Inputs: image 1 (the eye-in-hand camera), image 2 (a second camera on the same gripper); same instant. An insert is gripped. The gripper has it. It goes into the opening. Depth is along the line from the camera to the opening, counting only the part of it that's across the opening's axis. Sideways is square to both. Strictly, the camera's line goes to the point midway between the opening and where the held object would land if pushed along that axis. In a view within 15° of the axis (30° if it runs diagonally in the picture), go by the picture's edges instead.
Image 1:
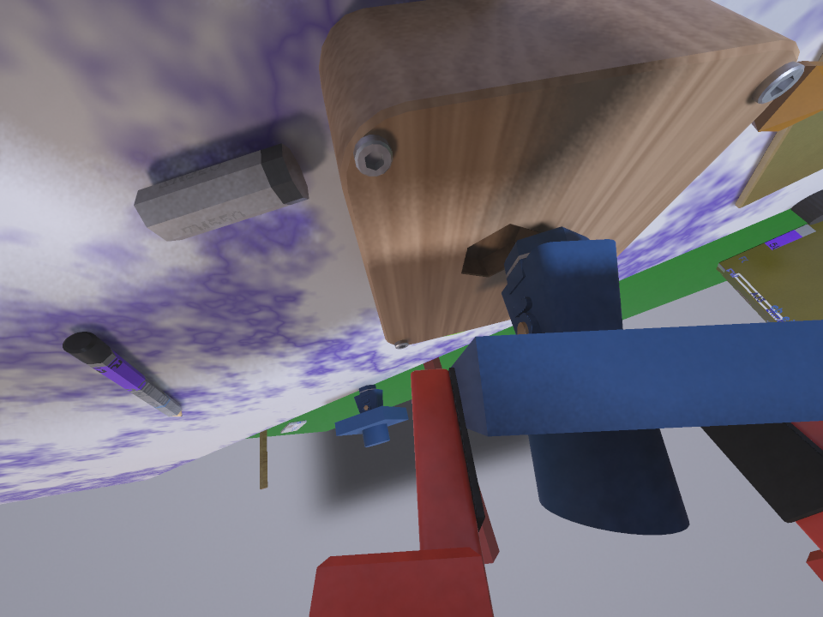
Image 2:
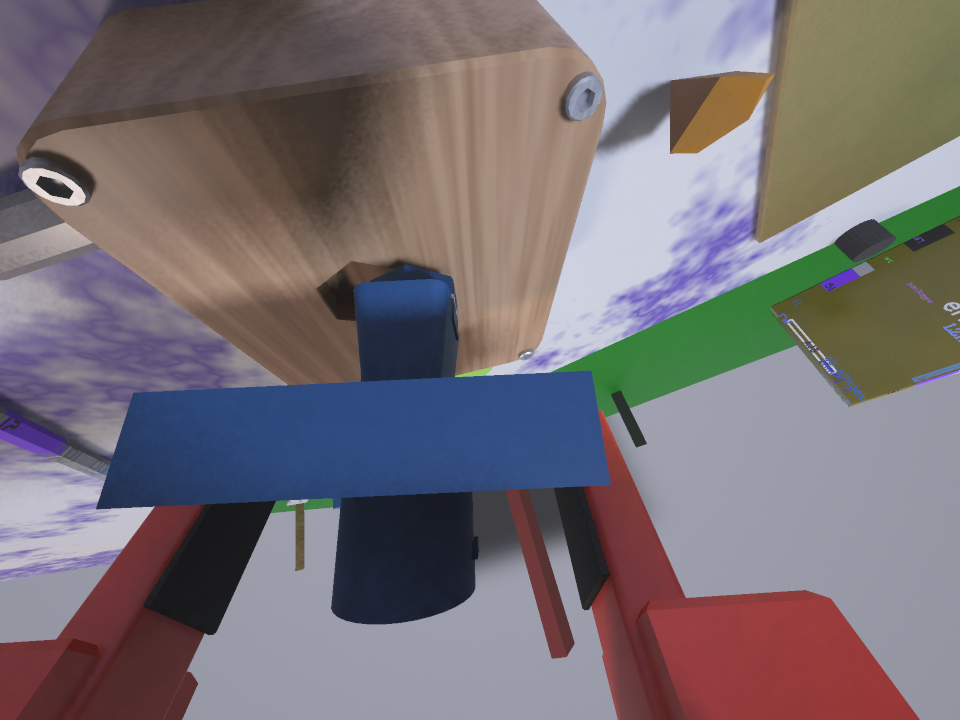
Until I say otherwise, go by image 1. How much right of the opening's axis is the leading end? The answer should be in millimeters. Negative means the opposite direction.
+9.4
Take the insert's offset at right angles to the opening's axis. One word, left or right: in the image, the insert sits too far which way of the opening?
right
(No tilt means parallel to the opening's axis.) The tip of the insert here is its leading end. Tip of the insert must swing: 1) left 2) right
1
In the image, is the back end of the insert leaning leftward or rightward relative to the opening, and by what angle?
Leftward, 14.3°
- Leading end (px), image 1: (543, 249)
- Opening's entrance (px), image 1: (498, 254)
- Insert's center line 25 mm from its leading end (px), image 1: (567, 351)
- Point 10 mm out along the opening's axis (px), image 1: (514, 286)
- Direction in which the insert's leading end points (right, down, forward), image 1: [-0.04, -0.94, 0.34]
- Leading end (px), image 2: (415, 291)
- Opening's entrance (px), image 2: (369, 296)
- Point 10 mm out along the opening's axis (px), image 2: (374, 334)
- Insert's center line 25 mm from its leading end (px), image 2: (412, 410)
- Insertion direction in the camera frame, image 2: [-0.25, -0.86, 0.45]
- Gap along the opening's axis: 2.9 mm
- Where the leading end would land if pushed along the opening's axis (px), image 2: (413, 280)
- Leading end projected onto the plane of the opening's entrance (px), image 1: (537, 240)
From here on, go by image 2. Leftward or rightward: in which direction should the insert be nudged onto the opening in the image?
Leftward
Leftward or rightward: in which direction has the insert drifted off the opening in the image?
Rightward
